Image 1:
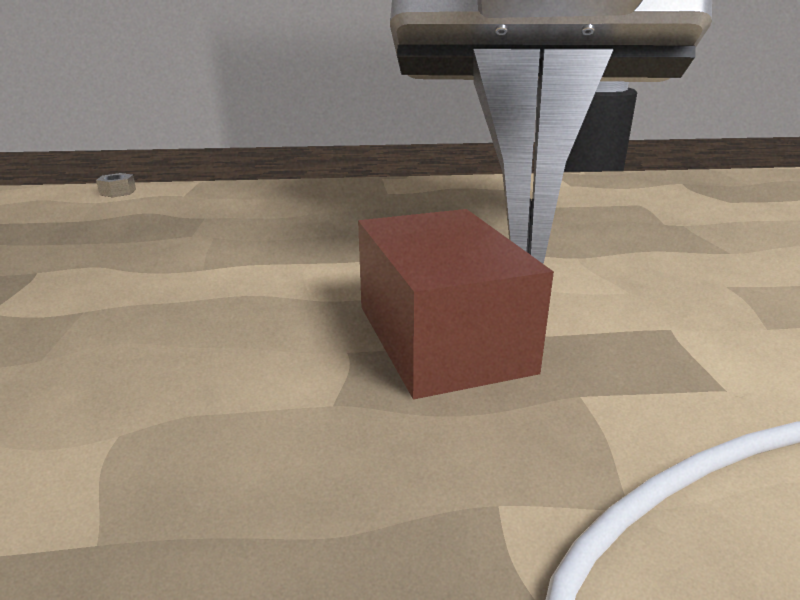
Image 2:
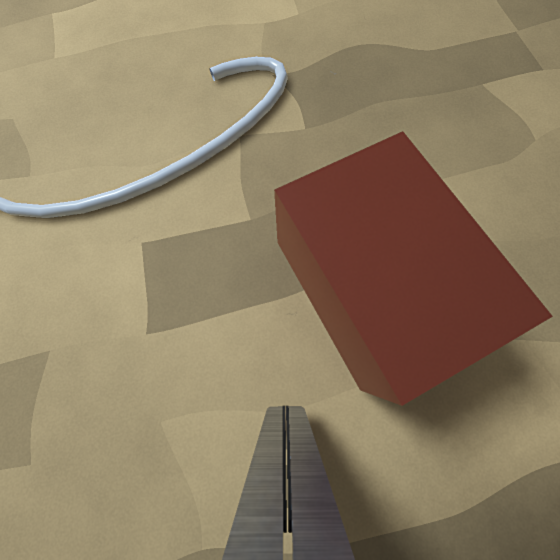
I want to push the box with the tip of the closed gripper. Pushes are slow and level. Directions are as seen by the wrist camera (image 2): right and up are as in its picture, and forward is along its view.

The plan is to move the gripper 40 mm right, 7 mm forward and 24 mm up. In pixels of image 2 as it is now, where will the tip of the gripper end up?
(402, 329)

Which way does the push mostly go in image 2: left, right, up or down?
right

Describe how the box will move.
It slides, and turns counterclockwise by about 30° (seen from above).
